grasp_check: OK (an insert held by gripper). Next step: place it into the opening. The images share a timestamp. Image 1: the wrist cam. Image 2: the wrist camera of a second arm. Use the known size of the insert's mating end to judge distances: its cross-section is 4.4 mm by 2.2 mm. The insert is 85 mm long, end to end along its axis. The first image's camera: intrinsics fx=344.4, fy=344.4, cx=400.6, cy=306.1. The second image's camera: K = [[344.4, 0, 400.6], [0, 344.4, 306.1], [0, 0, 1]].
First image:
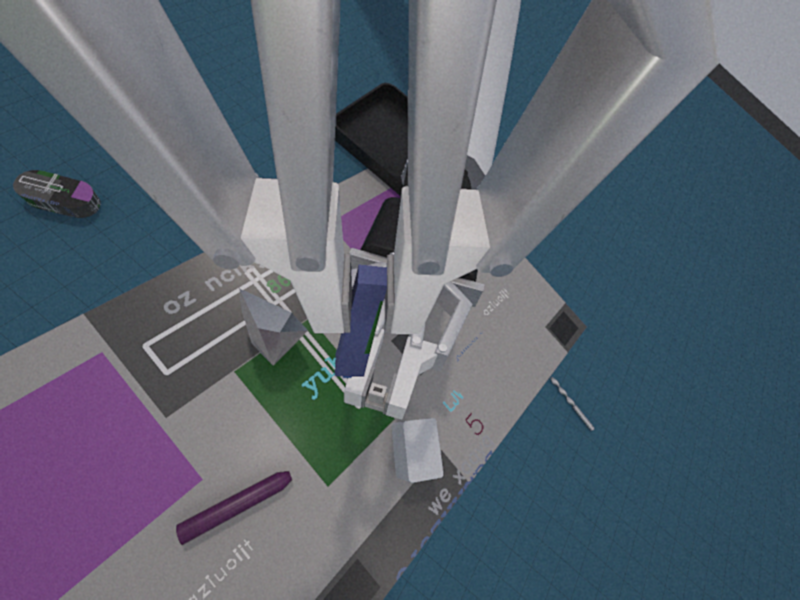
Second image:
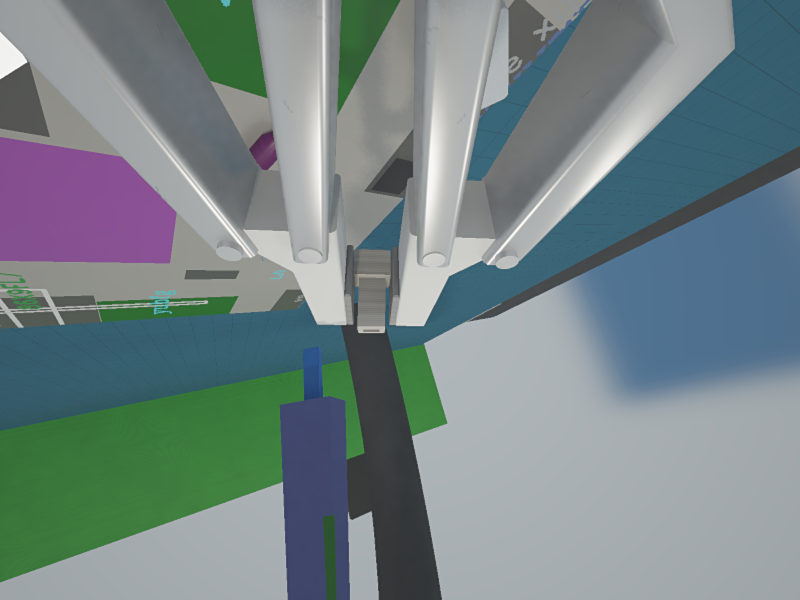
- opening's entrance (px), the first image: (377, 389)
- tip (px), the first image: (347, 376)
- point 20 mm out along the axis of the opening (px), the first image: (379, 376)
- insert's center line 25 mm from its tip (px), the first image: (352, 356)
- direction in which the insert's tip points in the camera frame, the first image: [-0.22, 0.50, 0.84]
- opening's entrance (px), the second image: (371, 330)
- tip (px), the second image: (312, 348)
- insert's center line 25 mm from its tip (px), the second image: (315, 447)
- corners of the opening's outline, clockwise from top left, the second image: (362, 329), (379, 329), (379, 332), (362, 331)
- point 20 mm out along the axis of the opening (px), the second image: (369, 404)
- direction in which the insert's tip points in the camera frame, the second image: [-0.13, -0.91, 0.39]
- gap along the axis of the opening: 5.5 mm
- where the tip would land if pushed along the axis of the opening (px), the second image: (313, 329)
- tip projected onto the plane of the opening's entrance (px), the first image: (347, 379)
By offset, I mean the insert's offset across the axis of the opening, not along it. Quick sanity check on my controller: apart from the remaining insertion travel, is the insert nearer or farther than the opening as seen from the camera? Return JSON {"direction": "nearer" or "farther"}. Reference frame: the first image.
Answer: {"direction": "farther"}
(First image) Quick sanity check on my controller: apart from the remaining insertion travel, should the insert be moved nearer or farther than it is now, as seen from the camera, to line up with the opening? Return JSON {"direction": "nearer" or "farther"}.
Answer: {"direction": "nearer"}
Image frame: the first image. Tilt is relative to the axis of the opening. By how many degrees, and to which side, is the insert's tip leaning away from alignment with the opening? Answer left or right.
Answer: 7 degrees, left
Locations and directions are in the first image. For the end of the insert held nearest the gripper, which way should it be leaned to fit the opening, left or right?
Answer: left
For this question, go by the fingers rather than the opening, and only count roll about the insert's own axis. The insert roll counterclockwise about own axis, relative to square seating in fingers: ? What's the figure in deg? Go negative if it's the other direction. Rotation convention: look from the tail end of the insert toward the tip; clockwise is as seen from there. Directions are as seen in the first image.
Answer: 1
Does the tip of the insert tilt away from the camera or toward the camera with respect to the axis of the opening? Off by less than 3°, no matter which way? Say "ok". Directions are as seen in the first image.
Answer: ok
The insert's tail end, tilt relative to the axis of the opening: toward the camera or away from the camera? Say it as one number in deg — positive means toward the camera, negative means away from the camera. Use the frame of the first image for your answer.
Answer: 0
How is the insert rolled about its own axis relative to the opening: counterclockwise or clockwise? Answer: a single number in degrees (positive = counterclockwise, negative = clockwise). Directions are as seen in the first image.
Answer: 18
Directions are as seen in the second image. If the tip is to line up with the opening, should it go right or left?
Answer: right
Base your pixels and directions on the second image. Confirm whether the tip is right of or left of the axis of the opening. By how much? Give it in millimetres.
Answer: 15.9 mm left
